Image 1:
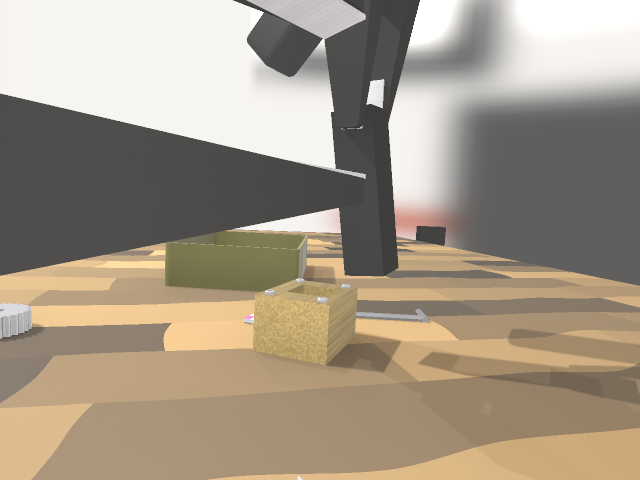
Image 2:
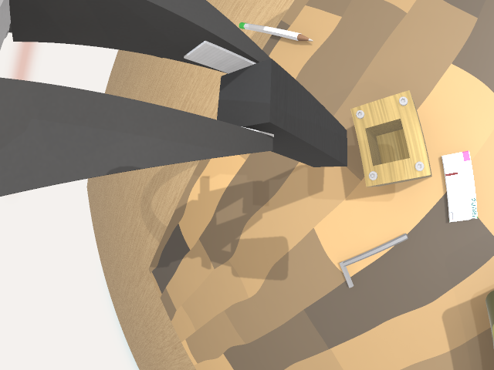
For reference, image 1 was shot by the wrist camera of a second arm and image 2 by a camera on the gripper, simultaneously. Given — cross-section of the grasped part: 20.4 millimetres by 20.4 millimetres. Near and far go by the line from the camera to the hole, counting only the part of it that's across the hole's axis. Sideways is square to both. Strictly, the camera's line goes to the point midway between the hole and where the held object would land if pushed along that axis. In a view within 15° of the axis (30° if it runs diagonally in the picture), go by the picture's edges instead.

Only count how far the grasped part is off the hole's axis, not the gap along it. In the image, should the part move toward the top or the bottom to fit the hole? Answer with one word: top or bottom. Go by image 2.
top
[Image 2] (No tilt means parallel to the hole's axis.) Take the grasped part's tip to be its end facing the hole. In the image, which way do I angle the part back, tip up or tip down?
Tip up
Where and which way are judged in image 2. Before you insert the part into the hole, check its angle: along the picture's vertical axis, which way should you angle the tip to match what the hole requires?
Up
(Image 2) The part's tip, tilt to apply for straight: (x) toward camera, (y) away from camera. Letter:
x
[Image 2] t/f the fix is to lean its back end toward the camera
false
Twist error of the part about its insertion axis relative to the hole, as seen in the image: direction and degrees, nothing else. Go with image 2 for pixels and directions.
clockwise 9°
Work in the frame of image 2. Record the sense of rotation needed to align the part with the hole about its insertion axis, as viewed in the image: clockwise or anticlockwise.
anticlockwise
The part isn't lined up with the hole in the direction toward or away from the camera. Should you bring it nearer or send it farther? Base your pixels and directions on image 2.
Nearer
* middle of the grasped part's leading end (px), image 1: (372, 271)
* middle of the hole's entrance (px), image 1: (314, 290)
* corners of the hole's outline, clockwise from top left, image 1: (286, 291), (303, 284), (341, 289), (327, 297)
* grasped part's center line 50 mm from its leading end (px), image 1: (364, 170)
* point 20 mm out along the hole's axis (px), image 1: (316, 253)
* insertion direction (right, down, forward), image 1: [-0.05, 0.99, 0.09]
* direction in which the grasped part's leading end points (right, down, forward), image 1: [0.09, 0.99, 0.10]
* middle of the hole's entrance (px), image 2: (387, 142)
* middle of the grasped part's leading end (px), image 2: (330, 149)
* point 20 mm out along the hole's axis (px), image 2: (378, 136)
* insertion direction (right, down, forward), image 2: [0.71, 0.00, 0.71]
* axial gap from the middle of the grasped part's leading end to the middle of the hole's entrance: 14 mm
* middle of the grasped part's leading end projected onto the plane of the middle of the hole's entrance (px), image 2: (339, 151)
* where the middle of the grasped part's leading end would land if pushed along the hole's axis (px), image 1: (370, 298)
